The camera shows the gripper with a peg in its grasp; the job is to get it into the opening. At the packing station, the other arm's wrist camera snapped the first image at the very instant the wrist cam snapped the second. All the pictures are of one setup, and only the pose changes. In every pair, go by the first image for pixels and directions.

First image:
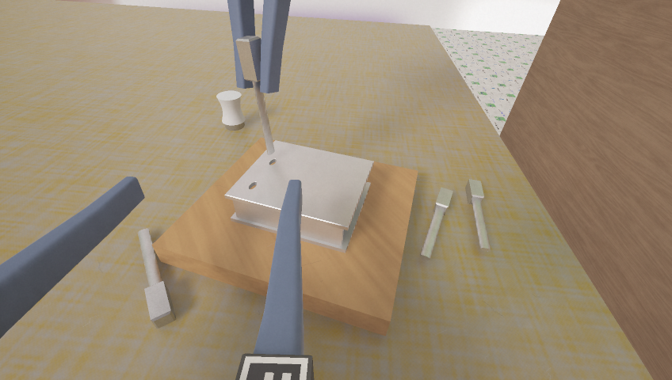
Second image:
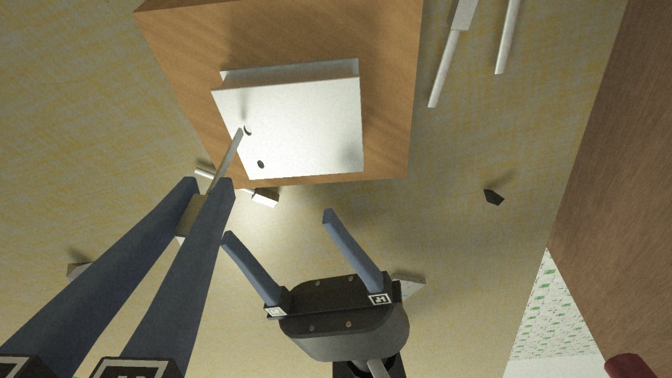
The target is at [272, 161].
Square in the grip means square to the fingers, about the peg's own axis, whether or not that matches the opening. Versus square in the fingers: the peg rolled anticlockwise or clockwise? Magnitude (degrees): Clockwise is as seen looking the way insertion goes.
Clockwise, 5 deg

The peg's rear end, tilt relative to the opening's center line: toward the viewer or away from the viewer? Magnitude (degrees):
Away, 4 deg
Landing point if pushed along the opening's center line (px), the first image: [272, 159]
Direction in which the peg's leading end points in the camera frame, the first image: [0.04, 0.79, 0.61]
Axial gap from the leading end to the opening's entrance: 5.3 mm

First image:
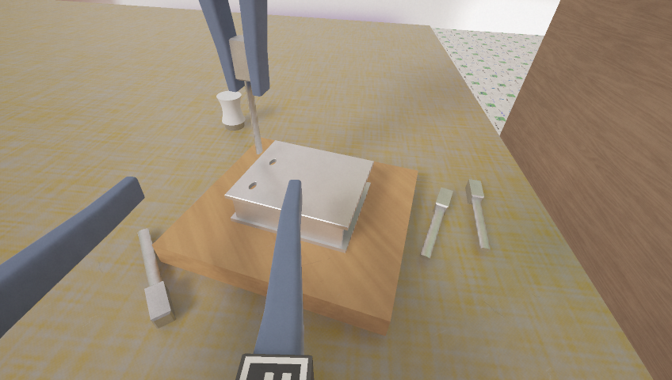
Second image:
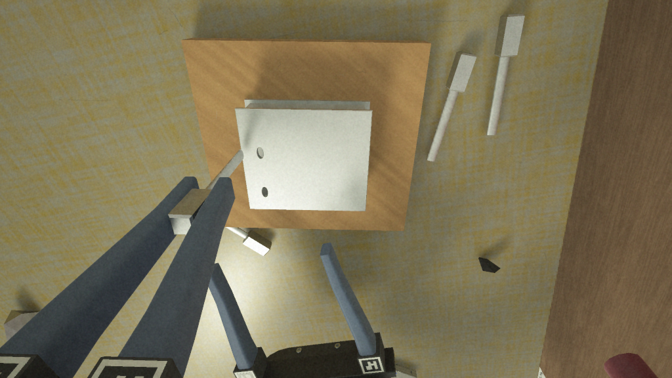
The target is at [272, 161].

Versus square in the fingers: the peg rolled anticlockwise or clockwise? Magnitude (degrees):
0 deg

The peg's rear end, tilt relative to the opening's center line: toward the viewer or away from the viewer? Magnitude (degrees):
Away, 2 deg
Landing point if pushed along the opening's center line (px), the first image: [260, 158]
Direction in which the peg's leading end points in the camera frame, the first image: [-0.02, 0.78, 0.63]
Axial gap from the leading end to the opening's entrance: 5.3 mm

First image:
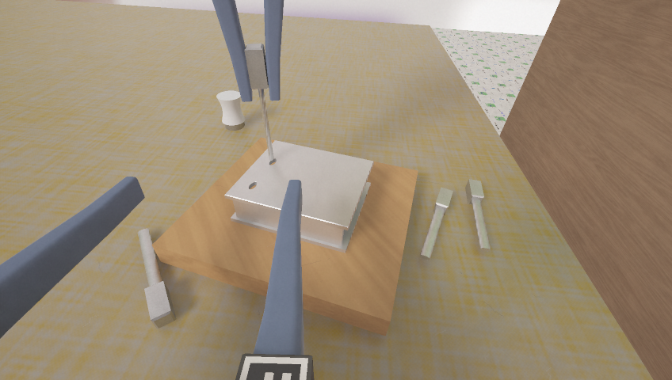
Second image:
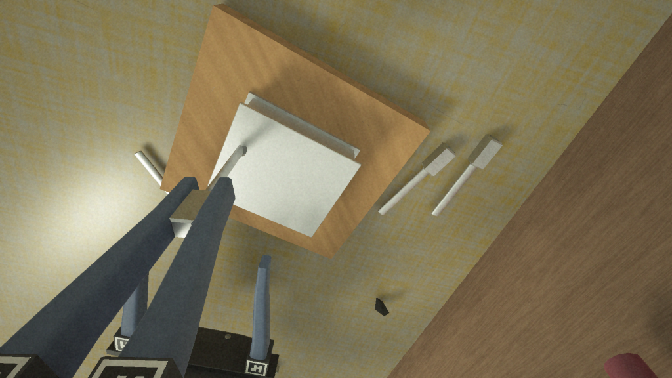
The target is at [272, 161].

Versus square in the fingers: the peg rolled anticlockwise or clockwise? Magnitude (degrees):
Clockwise, 4 deg

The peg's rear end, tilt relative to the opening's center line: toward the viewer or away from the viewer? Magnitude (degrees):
Away, 1 deg
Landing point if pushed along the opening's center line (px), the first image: [271, 160]
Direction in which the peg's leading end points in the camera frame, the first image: [-0.01, 0.77, 0.64]
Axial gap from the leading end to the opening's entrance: 2.2 mm
